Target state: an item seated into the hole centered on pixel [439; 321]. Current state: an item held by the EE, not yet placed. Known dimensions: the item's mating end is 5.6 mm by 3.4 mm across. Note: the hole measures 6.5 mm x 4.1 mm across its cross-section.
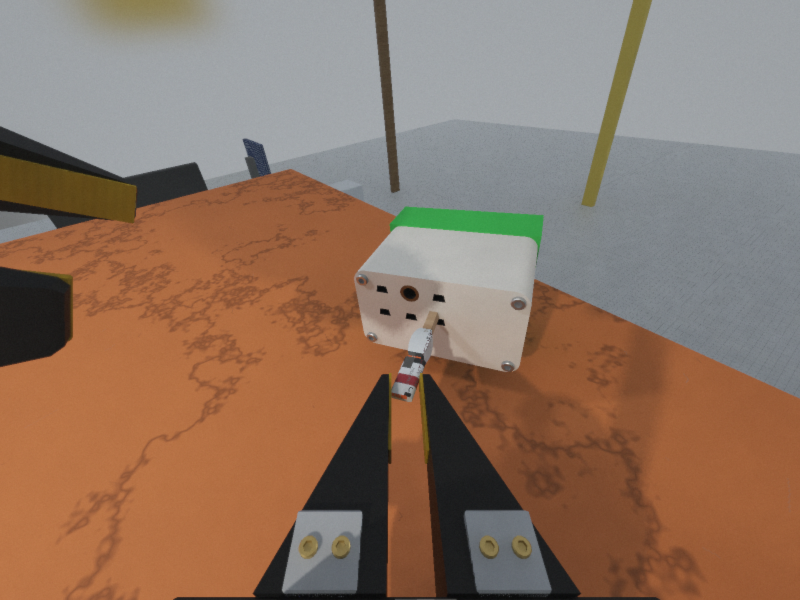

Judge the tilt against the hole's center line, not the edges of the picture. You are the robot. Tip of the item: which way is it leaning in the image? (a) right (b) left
b

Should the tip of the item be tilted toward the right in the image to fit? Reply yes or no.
yes

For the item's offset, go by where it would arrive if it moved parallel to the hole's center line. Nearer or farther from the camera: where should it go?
farther

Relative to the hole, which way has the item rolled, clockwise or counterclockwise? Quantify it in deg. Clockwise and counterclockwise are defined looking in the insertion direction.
Hard to tell from this view: somewhere between 23.0° clockwise and 7.0° counterclockwise. I'd look again from closer, or from another side.

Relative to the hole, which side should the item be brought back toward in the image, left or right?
Right

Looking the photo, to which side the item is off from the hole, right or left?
Left
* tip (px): (433, 313)
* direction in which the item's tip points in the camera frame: [0.35, -0.62, 0.70]
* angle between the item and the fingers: 20.8°
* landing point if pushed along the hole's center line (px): (433, 313)
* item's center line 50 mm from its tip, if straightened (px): (399, 389)
